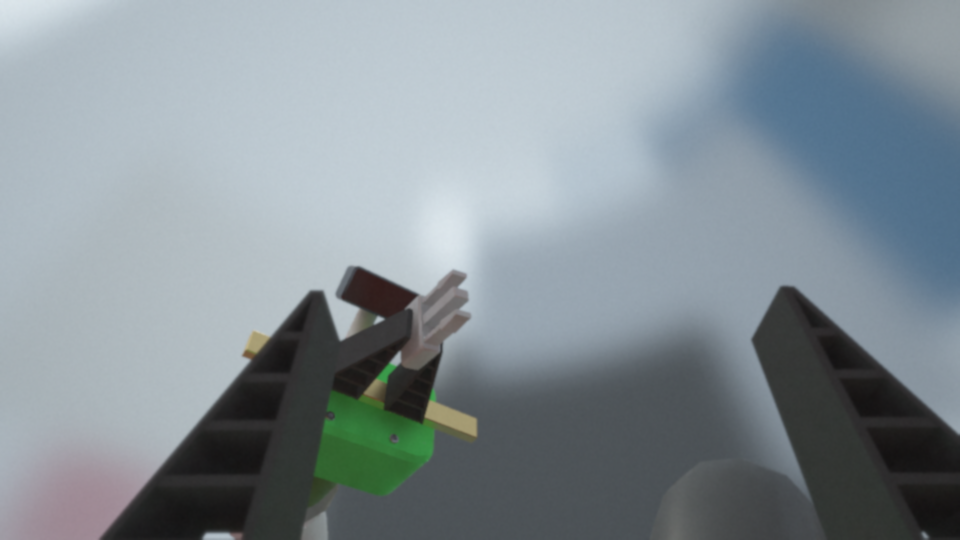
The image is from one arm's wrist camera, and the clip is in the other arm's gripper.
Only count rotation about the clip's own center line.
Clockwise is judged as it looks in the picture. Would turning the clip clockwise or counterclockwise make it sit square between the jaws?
Clockwise

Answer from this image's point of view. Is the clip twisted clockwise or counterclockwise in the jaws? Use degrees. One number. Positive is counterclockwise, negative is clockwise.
11.5

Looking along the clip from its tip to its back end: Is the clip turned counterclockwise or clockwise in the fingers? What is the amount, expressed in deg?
11.5° counterclockwise
